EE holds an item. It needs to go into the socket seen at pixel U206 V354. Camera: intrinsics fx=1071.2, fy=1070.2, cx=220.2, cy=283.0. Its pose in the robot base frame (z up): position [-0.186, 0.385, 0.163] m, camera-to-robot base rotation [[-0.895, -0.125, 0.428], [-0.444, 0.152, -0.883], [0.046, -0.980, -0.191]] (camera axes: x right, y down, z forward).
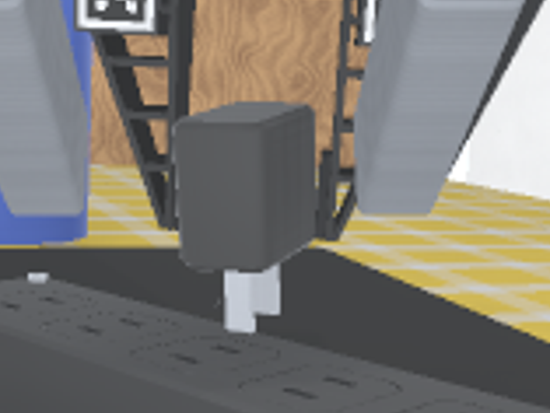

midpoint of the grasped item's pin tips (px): (254, 322)
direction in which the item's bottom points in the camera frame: [0.05, 0.95, 0.30]
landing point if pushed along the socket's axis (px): (253, 343)
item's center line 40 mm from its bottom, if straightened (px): (263, 143)

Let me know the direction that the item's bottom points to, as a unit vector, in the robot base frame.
[-0.04, -0.14, -0.99]

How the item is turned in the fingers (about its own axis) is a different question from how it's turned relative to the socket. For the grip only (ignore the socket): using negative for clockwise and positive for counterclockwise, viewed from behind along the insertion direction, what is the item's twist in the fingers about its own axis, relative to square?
-23°

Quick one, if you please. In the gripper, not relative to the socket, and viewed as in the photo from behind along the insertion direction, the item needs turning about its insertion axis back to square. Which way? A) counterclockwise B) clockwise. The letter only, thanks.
A

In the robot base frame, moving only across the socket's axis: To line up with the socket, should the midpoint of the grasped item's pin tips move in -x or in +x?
+x

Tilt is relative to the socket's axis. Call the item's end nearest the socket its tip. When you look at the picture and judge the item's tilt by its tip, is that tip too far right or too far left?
The tip is too far right.

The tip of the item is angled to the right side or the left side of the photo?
It is angled to the right side.

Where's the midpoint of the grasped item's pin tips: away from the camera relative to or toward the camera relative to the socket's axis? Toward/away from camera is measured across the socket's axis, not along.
away

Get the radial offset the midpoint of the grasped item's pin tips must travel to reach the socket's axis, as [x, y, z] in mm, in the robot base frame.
[4.3, 14.8, 0.0]

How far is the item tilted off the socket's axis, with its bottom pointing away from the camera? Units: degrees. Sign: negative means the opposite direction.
6

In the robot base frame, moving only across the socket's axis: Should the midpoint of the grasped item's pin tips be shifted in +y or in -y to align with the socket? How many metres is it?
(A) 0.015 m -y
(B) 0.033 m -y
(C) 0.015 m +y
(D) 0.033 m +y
C
